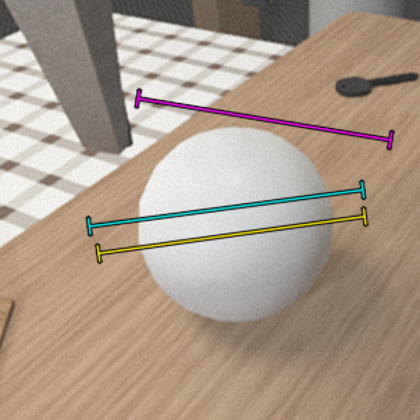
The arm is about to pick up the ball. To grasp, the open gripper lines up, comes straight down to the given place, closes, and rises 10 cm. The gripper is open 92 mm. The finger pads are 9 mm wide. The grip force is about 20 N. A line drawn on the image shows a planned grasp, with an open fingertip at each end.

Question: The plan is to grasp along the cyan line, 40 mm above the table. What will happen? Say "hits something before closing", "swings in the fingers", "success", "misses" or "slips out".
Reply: success
